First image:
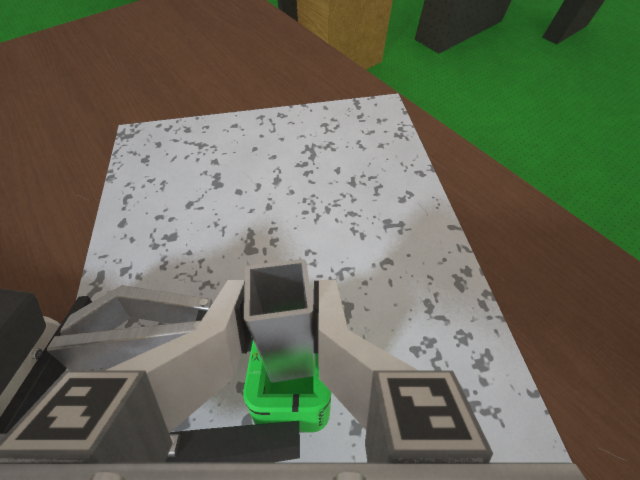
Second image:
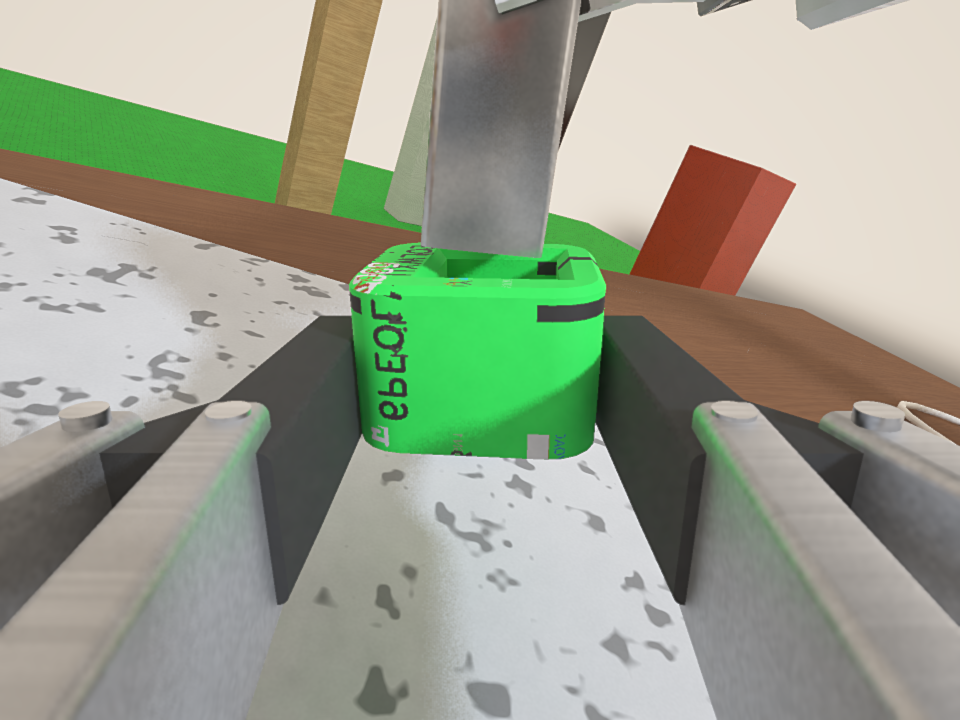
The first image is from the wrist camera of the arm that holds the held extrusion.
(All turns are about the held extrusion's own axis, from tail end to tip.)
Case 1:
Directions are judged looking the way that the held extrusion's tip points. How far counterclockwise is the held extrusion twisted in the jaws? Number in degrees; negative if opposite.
+9
